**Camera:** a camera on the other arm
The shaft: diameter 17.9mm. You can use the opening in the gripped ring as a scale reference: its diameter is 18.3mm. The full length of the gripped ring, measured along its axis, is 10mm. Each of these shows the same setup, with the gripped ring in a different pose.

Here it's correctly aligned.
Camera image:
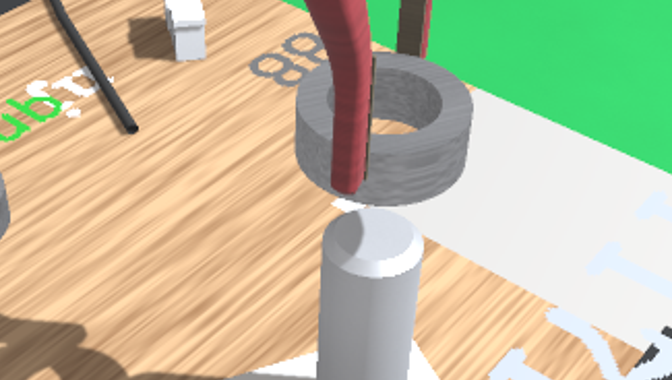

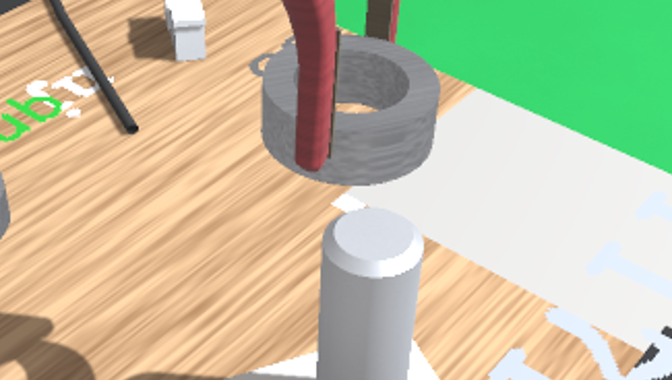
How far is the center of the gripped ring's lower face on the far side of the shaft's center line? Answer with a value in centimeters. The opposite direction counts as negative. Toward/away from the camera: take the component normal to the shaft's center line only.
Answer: 0.09

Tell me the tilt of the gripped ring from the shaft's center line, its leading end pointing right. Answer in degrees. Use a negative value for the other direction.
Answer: -1

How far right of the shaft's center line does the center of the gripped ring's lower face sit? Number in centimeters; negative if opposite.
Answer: -0.56
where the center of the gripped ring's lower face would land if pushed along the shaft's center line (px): (341, 227)
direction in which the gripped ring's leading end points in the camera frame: [-0.06, 0.78, 0.62]

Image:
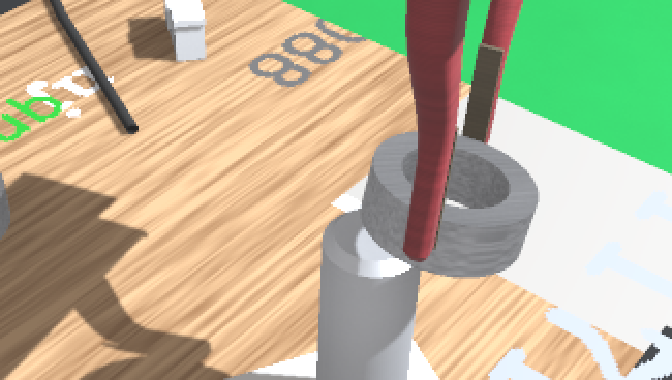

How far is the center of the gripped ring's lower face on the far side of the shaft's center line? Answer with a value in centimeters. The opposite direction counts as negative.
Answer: -0.15

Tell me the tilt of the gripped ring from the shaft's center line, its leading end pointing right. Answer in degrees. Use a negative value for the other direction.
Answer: -8

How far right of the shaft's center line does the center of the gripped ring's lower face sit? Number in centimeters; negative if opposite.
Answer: 1.13
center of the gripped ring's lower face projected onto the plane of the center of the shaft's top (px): (438, 246)
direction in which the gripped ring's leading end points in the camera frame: [-0.19, 0.82, 0.54]

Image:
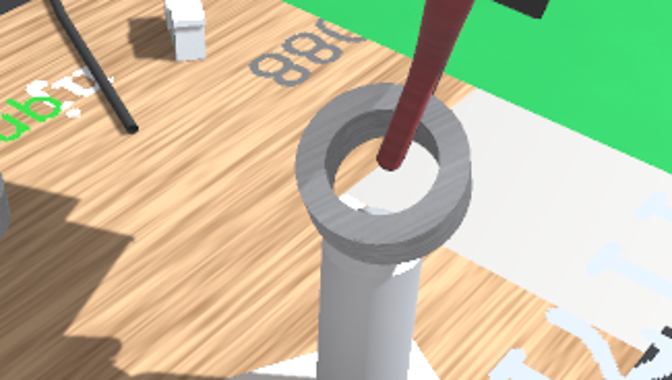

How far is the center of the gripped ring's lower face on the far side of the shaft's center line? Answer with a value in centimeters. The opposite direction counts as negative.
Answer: -0.04

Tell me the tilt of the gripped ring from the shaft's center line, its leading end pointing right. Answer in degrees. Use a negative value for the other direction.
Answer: 7

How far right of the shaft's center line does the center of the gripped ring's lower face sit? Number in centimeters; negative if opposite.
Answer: 0.18
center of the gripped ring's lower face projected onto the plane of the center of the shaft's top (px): (383, 235)
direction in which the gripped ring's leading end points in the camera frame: [0.14, 0.38, 0.92]

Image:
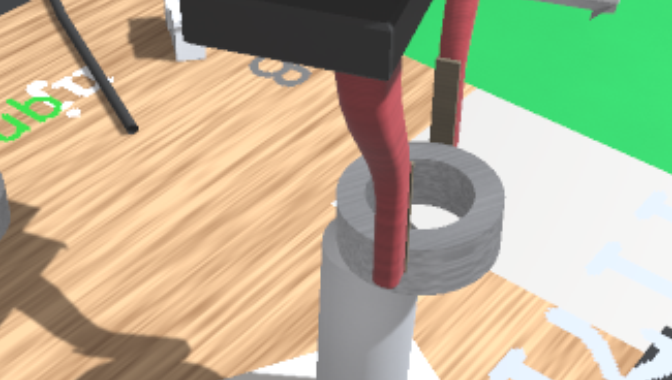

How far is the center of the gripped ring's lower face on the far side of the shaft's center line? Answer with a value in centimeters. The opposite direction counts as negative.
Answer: -0.14

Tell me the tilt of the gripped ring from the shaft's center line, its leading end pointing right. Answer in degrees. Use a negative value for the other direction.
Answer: 4

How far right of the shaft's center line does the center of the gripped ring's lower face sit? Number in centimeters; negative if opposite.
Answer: 0.78
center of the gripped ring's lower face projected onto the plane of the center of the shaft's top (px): (417, 243)
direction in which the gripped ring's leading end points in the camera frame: [0.03, 0.77, 0.64]

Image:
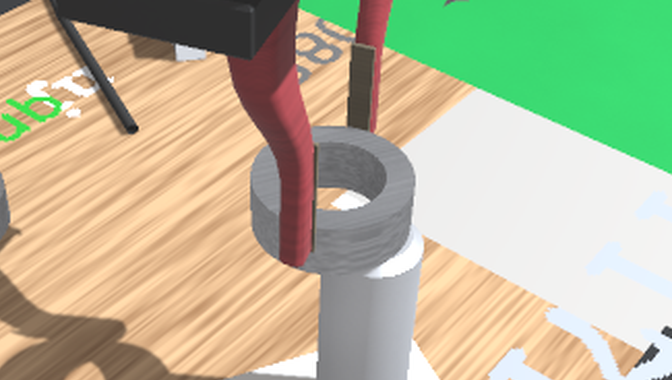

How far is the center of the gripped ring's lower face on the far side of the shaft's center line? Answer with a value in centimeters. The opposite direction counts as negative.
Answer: 0.24

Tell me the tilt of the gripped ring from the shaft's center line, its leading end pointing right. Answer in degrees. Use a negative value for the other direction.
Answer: 0

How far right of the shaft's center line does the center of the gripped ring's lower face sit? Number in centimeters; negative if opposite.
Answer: -0.76
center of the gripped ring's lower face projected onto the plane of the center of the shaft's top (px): (330, 221)
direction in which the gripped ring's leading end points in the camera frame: [-0.04, 0.77, 0.64]

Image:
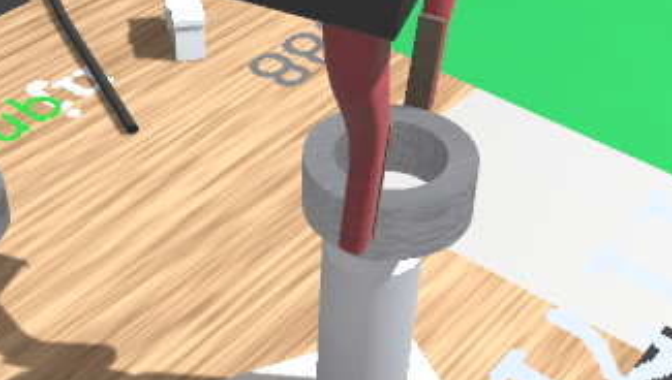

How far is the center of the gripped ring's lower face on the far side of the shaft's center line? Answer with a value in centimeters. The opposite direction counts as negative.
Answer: -0.52

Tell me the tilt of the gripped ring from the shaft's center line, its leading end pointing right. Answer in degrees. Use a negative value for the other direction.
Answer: 1

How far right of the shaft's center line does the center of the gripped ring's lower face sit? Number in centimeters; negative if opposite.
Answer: 0.19
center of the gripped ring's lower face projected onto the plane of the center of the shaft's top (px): (382, 254)
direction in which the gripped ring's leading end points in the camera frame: [-0.02, 0.79, 0.62]

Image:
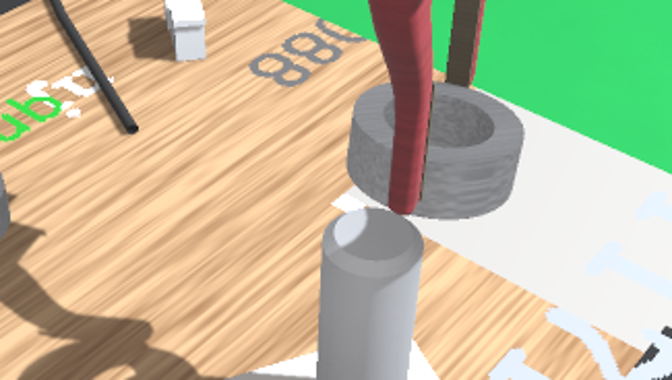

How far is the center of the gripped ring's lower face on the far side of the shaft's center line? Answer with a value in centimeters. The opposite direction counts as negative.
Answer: 0.18

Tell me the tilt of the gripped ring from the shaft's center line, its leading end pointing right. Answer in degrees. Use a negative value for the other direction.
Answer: -3

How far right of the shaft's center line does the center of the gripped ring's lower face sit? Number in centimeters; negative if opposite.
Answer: 0.84
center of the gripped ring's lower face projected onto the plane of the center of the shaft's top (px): (422, 231)
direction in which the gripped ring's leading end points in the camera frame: [-0.11, 0.84, 0.53]
